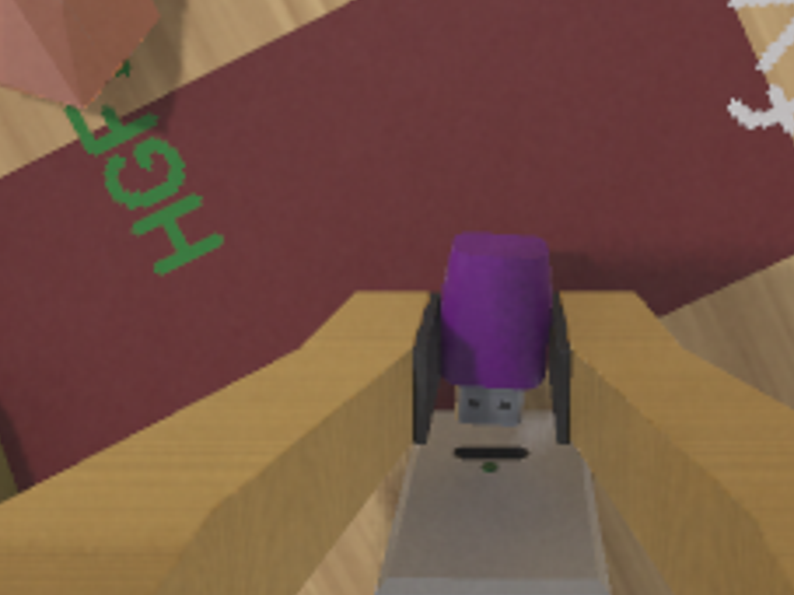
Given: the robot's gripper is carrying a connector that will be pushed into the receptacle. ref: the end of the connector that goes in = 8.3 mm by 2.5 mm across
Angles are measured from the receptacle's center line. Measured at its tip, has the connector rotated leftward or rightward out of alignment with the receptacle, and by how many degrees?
Leftward, 3°

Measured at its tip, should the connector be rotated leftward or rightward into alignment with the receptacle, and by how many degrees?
Rightward, 3°

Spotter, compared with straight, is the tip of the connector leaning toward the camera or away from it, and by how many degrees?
Away from the camera, 16°

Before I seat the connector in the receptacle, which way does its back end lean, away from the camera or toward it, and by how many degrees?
Toward the camera, by 16 degrees.

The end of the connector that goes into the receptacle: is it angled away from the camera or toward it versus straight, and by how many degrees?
Away from the camera, 16°
